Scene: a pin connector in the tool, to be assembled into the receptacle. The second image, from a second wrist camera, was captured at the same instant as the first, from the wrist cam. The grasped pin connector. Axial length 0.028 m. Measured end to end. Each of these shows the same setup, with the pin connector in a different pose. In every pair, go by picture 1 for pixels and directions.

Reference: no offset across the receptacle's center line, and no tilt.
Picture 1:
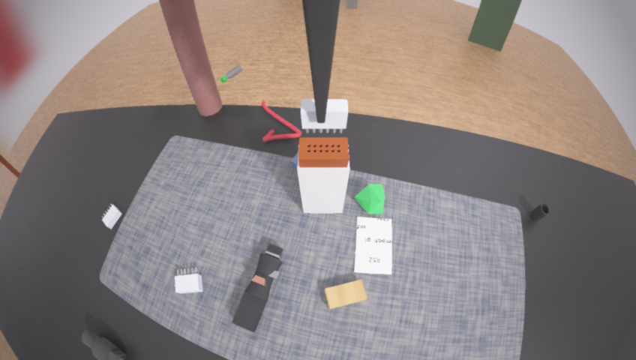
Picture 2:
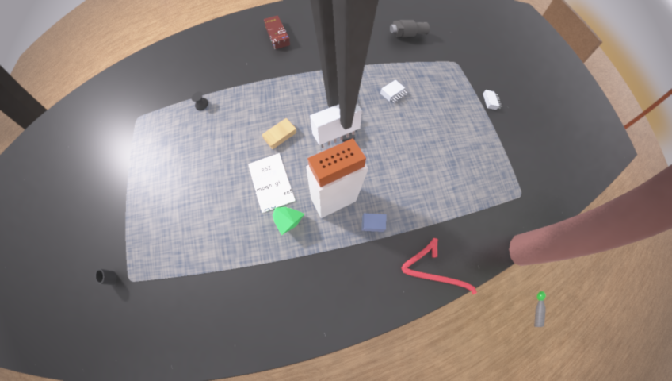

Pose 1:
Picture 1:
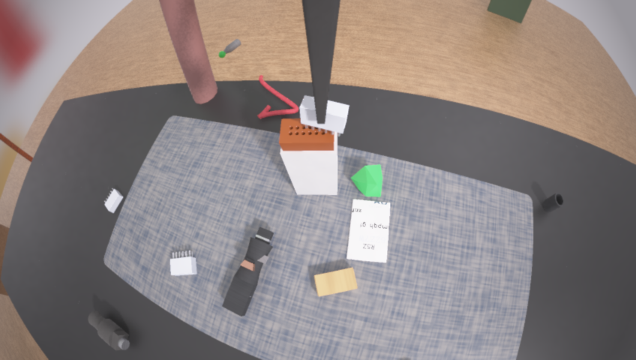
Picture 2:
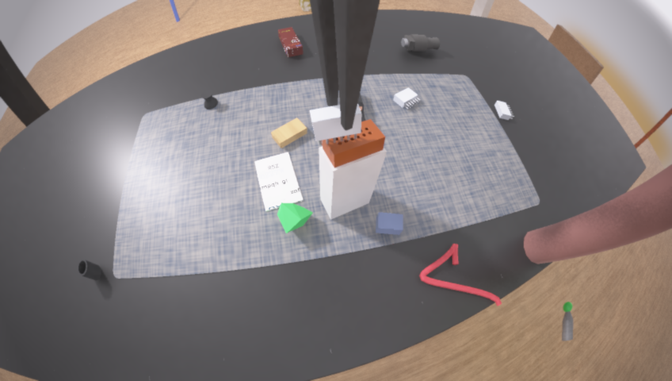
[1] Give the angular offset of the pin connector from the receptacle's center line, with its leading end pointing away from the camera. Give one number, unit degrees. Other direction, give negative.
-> -3
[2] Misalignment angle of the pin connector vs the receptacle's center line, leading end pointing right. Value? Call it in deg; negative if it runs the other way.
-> -5
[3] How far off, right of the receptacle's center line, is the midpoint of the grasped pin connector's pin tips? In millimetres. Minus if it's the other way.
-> 12.9
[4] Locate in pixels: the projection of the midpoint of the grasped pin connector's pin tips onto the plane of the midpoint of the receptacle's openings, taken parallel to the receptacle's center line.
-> [323, 130]

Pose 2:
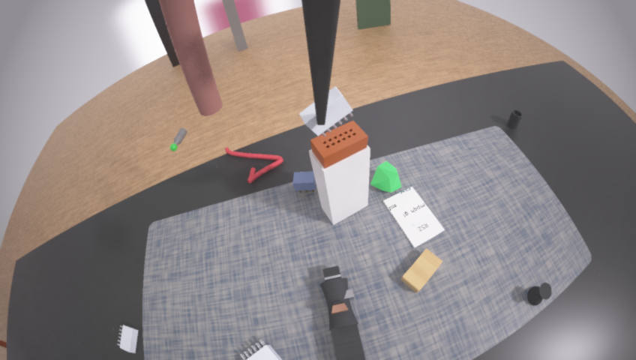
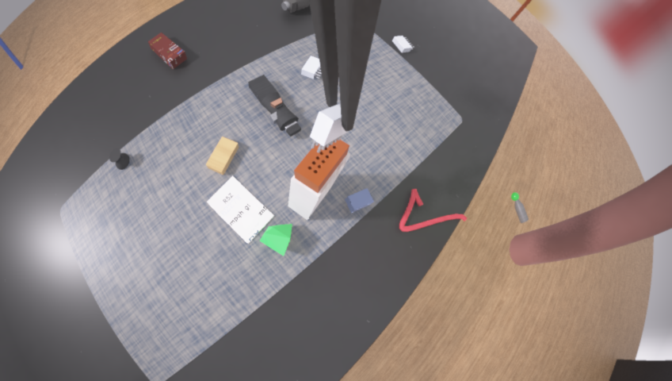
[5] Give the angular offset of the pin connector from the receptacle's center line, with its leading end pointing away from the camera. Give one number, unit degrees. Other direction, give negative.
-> 15
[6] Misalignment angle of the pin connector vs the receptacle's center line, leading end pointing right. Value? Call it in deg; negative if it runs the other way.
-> 23
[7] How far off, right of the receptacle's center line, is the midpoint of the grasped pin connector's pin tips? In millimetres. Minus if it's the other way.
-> -1.9
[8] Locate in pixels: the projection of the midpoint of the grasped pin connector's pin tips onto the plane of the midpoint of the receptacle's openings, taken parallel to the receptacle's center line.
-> [337, 138]
